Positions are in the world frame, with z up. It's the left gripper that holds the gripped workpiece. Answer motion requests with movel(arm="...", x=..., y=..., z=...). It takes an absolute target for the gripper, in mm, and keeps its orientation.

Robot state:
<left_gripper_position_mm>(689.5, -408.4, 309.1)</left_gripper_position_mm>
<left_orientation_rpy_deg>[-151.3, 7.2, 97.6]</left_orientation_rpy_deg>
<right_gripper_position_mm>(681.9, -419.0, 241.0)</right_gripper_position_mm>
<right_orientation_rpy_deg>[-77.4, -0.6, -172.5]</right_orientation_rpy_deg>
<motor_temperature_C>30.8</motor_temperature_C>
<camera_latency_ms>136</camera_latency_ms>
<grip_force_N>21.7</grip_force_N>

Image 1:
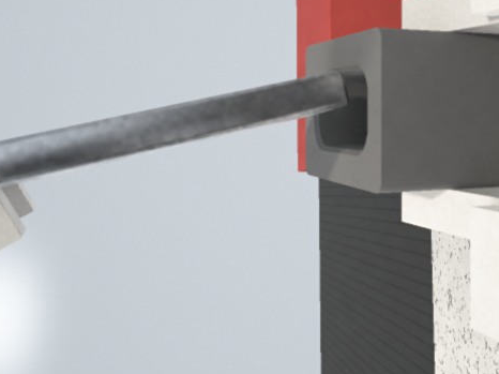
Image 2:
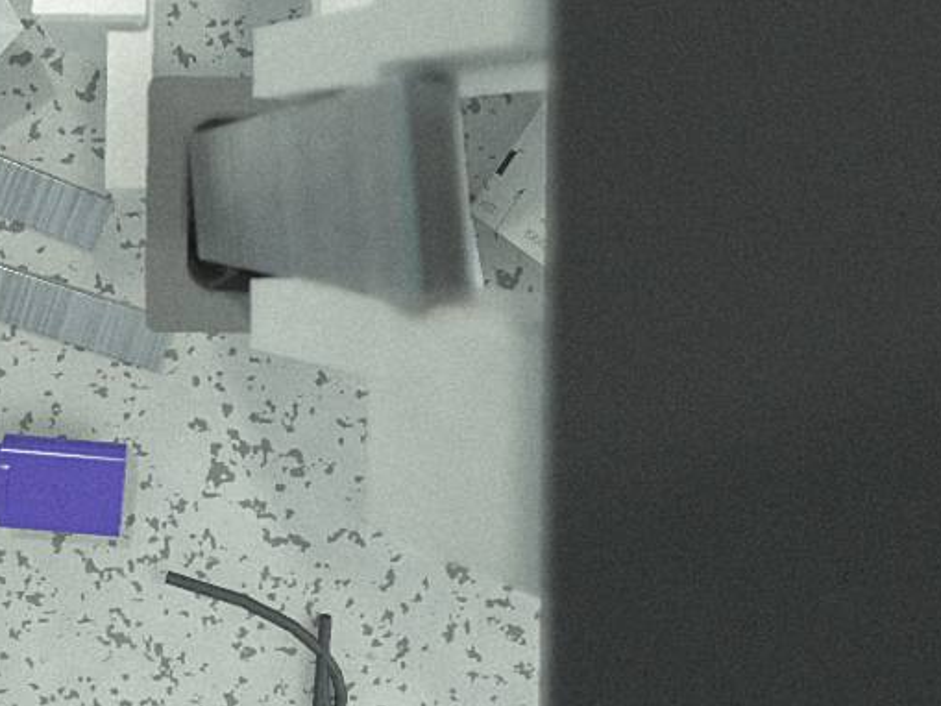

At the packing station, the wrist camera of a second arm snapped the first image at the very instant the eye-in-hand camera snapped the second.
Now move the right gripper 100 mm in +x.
movel(arm="right", x=781.9, y=-419.0, z=241.0)
